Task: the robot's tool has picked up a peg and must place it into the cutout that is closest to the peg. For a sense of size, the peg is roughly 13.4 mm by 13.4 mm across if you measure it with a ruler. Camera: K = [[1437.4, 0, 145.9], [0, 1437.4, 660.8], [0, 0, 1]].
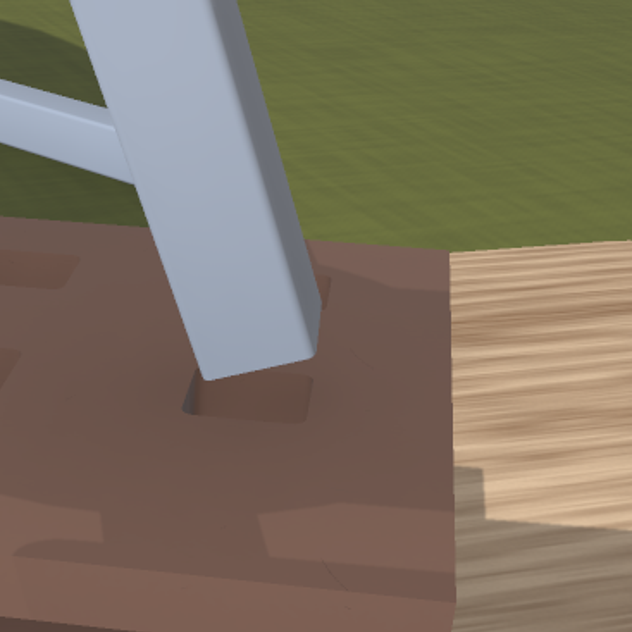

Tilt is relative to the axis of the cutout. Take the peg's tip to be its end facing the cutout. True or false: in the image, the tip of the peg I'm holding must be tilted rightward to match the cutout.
False

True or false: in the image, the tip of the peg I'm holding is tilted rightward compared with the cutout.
True

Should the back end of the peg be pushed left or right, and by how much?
Right, 19°

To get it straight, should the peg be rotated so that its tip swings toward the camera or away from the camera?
Toward the camera

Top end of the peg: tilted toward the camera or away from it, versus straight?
Toward

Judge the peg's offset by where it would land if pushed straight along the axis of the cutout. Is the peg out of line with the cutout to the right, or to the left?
right

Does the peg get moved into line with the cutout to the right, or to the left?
left
